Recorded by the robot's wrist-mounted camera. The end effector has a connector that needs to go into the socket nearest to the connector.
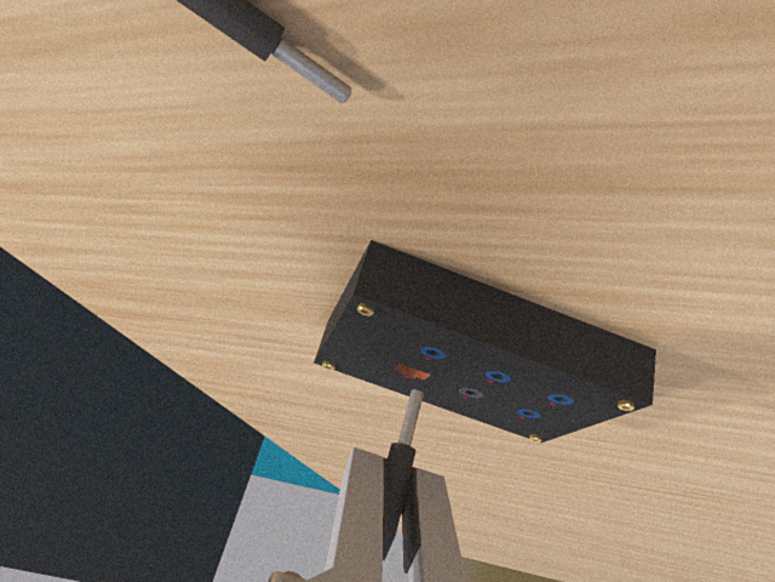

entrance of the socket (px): (433, 352)
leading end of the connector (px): (417, 390)
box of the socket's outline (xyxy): [426, 349, 439, 356]
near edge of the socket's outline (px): (433, 350)
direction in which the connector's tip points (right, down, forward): [0.26, -0.86, 0.45]
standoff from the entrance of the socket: 15 mm
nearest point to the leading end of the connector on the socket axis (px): (422, 396)

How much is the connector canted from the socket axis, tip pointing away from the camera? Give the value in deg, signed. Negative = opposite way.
0.0

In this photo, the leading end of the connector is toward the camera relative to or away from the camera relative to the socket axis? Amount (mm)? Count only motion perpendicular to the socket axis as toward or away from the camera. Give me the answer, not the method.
4 mm toward

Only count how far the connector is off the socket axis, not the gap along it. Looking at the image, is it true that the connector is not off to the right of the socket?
Yes

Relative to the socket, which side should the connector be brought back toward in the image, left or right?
Right
